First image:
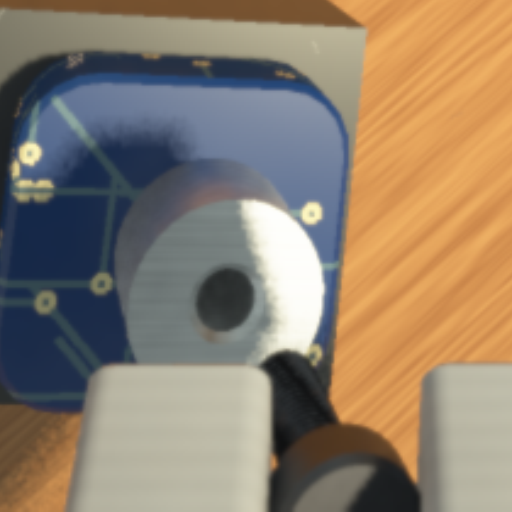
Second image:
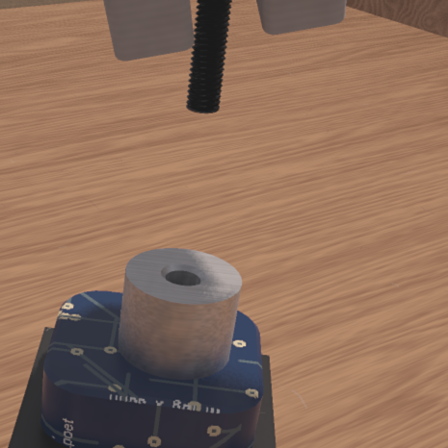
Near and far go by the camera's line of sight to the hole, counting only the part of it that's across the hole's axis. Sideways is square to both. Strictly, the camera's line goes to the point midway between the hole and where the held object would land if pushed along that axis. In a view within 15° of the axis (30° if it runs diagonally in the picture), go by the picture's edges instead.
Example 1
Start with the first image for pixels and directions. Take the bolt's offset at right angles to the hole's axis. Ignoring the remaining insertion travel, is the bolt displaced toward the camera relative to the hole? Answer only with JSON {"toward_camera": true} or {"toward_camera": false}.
{"toward_camera": true}
